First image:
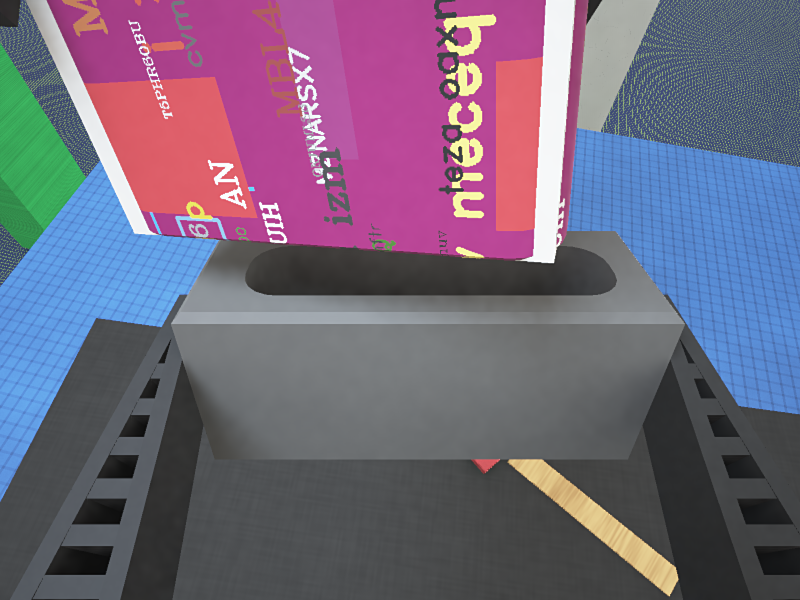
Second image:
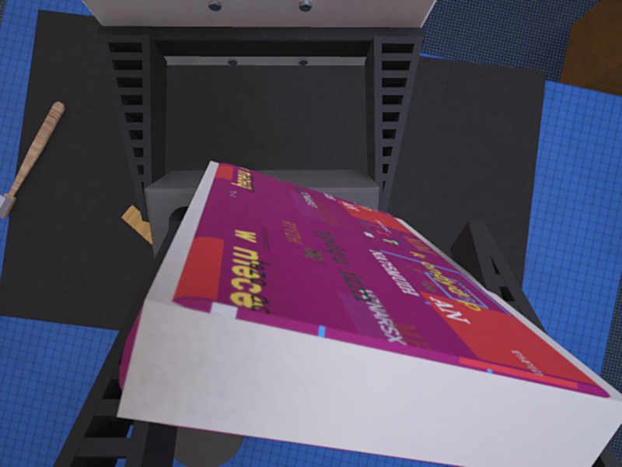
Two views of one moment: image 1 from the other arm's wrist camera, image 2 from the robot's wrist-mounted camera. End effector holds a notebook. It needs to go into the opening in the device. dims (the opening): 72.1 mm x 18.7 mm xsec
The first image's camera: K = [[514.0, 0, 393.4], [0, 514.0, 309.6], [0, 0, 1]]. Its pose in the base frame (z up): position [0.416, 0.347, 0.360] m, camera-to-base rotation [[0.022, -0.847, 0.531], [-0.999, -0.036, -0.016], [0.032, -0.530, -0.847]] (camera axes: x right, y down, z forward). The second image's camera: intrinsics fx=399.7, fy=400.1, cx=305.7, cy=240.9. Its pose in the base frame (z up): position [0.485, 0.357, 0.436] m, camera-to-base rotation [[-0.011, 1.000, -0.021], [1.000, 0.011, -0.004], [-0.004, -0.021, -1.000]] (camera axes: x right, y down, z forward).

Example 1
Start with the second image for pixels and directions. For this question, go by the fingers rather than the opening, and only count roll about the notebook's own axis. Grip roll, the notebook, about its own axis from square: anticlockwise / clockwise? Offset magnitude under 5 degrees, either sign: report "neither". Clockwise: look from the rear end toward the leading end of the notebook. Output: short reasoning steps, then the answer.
Across its leading end, its midline runs from (202, 183) to (392, 239)
Square in the fingers, that would run from (199, 217) to (399, 209)
So it's rolled about 19° clockwise
Answer: Clockwise

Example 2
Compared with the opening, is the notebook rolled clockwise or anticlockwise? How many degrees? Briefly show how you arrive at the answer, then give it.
Across its leading end, its midline runs from (202, 183) to (392, 239)
Matched to the opening, that would run from (199, 217) to (399, 209)
So it's rolled about 19° clockwise
Answer: 19 degrees clockwise

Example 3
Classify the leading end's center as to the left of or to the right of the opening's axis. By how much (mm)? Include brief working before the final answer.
Leading end at (303, 213), opening at (261, 228)
Gap along the axis ≈ 15.7 mm
Pushed straight in, it lands at (302, 201)
Its miss has a component of 38.4 px to the right
Scale that way ≈ 2.57 px/mm
Offset = 38.4 / 2.57 = 14.9 mm
Answer: 14.9 mm right

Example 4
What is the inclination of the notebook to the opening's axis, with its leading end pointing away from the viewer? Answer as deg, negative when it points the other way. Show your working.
Leading end at (303, 213)
50 mm back along its center line: (333, 272)
If it were straight, that would be at (308, 274)
The difference has a component of 3.3 px toward the viewer
At about 3.93 px/mm, that's 3.3 / 3.93 = 0.8 mm
Its rear end leans asin(0.8 / 50) = 1° that way, so its leading end points away from the viewer
Answer: 1

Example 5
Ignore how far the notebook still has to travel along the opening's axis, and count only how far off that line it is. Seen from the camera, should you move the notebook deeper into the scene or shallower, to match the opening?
Deeper

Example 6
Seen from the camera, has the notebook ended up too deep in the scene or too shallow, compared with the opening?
Too shallow
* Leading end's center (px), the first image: (337, 221)
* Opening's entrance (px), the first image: (429, 268)
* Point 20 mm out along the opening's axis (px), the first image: (434, 171)
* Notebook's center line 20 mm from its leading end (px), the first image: (311, 93)
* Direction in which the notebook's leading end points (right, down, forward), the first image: [0.12, 0.80, 0.59]
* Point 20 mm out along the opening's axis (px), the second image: (256, 247)
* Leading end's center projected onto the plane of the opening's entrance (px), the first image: (343, 300)

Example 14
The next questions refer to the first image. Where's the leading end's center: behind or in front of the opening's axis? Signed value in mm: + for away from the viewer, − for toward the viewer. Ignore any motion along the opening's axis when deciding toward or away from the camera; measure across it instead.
-10.6

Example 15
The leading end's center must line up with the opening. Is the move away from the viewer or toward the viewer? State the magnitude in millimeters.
10.6 mm away
